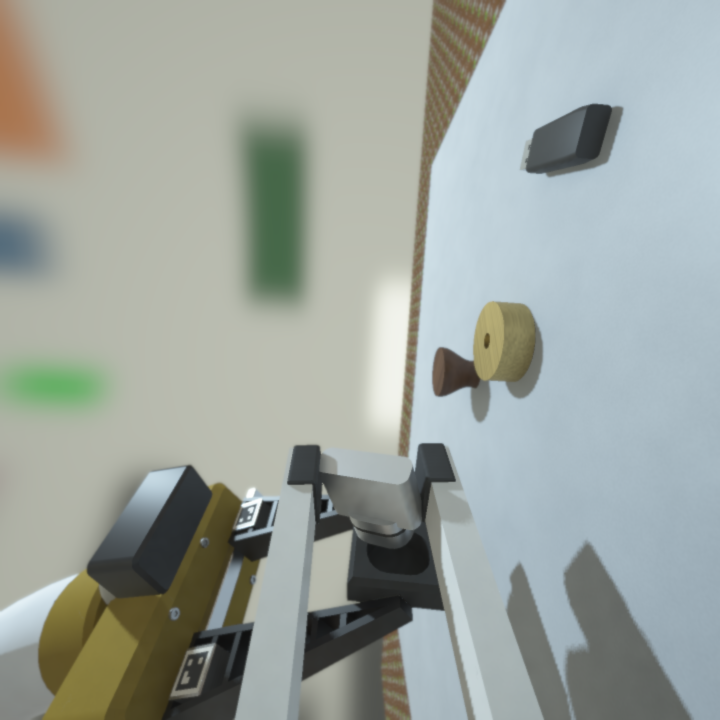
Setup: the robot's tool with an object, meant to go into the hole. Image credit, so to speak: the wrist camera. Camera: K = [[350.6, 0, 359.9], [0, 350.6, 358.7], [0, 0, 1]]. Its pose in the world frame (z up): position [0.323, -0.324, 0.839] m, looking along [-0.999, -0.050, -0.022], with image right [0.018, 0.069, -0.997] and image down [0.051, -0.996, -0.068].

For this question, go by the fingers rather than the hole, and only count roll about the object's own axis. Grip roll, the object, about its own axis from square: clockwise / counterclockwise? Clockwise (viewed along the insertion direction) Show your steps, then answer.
Across its tip, its midline runs from [358, 522] to [412, 533]
Square in the fingers, that would run from [357, 532] to [412, 522]
So it's rolled about 23° clockwise
So: clockwise
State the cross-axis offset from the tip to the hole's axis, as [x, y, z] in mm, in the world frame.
[2.5, -1.1, -6.3]
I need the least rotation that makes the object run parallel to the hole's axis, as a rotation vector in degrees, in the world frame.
[-13, 8, -1]
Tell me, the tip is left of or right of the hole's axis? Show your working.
Tip at [384, 527], hole at [398, 551]
Gap along the axis ≈ 12.2 mm
Pushed straight in, it lands at [383, 544]
Its miss has a component of 16.1 px left
Scale that way ≈ 2.43 px/mm
Offset = 16.1 / 2.43 = 6.6 mm
So: left
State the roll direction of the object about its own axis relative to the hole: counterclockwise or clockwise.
clockwise
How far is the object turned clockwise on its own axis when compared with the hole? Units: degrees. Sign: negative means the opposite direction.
16
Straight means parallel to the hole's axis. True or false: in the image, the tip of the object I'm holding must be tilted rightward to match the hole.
False
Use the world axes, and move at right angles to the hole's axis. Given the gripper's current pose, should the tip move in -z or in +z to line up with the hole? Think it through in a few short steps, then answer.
Move right ≈ 6.6 mm, along [0.17, -0.03, -0.99]
Move away from the camera ≈ -1.6 mm, along [-0.84, 0.51, -0.16]
z: 6.6 × -0.99 + -1.6 × -0.16 = -6.3 mm
So: -z
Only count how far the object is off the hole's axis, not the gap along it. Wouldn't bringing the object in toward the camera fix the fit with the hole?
Yes
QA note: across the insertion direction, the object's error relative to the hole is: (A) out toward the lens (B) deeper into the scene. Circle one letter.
B
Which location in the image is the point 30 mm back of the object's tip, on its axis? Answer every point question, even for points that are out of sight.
[367, 479]
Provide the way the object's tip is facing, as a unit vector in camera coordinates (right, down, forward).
[0.24, 0.82, 0.51]
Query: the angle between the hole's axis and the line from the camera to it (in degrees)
28°
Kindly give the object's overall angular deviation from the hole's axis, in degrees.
15°
